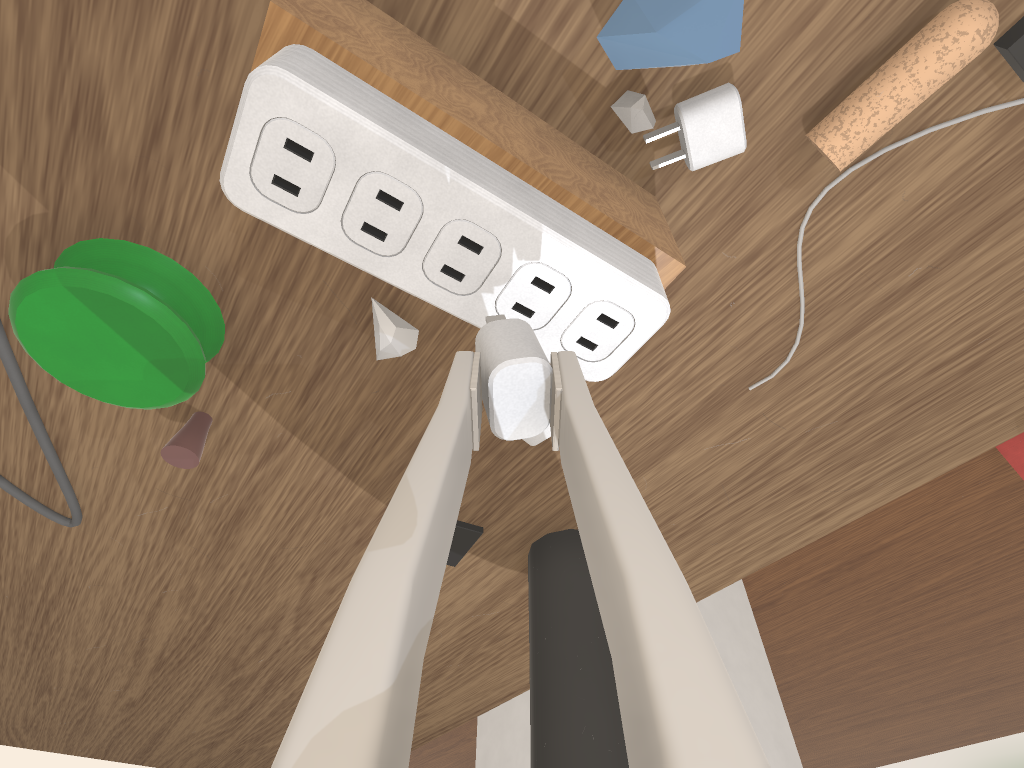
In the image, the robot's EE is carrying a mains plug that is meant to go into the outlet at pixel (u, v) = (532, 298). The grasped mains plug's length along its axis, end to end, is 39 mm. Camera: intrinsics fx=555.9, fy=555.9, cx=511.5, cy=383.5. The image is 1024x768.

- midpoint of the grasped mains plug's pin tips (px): (495, 333)
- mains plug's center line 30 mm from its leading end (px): (514, 384)
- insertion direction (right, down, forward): [0.00, -0.67, 0.74]
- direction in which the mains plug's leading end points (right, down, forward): [-0.21, -0.56, 0.80]
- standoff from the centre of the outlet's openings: 19.9 mm
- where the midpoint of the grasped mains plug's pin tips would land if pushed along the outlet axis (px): (496, 300)
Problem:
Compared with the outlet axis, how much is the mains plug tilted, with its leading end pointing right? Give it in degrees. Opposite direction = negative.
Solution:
-12
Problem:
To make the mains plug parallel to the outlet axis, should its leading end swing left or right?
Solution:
right
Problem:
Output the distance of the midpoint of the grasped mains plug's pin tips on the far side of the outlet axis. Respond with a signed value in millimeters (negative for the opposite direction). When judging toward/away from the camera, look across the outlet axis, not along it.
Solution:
0.9
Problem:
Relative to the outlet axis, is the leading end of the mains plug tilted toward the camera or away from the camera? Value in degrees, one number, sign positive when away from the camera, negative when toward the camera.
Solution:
7
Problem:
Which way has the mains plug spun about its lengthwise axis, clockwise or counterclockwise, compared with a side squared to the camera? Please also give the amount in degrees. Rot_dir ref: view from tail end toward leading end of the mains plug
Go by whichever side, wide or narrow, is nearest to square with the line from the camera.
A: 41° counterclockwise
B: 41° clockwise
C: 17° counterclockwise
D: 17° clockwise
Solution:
D
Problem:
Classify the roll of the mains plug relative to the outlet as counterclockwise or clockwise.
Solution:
counterclockwise
